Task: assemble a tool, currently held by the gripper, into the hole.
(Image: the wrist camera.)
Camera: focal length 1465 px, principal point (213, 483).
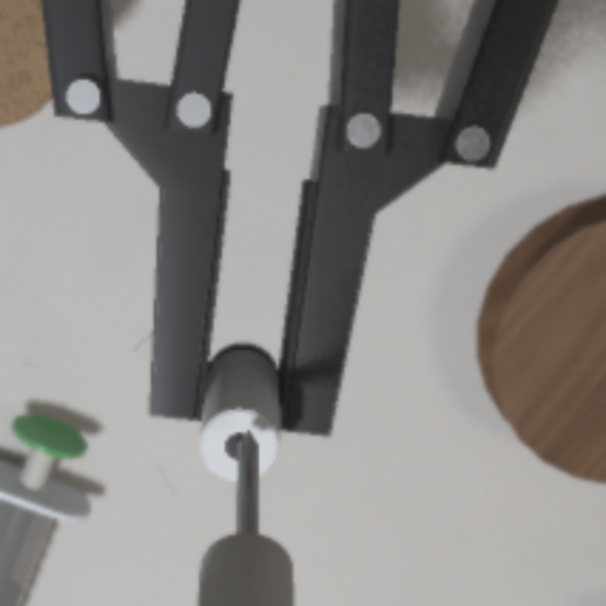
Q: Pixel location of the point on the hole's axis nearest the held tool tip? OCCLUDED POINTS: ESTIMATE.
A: (239, 451)

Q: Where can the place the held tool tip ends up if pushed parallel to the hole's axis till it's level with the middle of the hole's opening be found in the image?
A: (248, 425)

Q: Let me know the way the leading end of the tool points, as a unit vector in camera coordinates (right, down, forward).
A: [0.03, -0.54, 0.84]

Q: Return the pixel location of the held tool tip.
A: (248, 430)

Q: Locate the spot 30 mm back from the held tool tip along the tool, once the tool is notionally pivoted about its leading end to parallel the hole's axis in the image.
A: (245, 537)

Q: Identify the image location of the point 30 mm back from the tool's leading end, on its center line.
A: (246, 559)

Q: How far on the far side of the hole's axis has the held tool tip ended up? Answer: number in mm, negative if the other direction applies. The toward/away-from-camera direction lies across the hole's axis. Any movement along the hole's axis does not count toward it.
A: -3.3

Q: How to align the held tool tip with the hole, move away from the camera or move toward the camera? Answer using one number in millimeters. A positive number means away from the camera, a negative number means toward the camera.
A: 3.3

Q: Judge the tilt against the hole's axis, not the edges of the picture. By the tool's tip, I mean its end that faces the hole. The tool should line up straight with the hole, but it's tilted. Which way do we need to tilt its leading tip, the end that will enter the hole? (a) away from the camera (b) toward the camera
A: a

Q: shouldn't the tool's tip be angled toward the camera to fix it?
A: no
